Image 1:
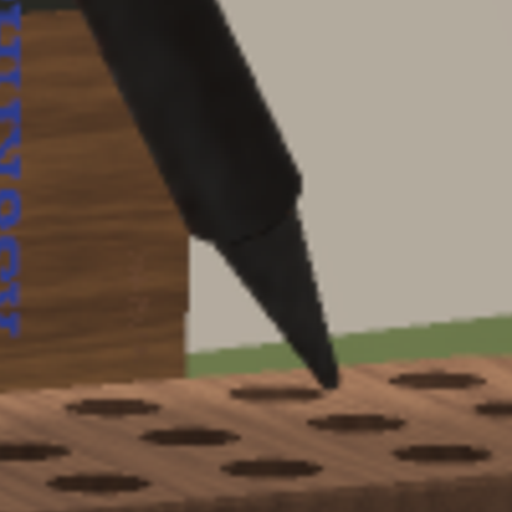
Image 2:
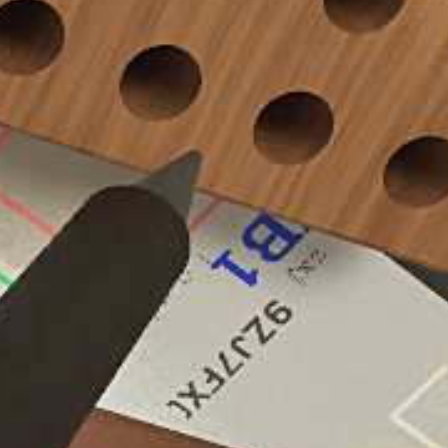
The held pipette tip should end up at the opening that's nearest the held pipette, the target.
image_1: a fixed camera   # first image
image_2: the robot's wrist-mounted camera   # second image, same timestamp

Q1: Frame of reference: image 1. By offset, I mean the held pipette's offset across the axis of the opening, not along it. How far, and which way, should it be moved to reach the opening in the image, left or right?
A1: 5 mm left
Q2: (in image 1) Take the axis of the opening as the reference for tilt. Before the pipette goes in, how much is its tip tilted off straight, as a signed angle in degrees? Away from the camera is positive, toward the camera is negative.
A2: +27°
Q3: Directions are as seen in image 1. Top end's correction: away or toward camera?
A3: away
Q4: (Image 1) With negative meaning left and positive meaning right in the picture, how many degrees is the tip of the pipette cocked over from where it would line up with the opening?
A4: 21°
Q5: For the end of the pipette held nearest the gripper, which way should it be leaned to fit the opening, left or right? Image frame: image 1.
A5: right
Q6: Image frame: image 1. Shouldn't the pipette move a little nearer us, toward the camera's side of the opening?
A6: No
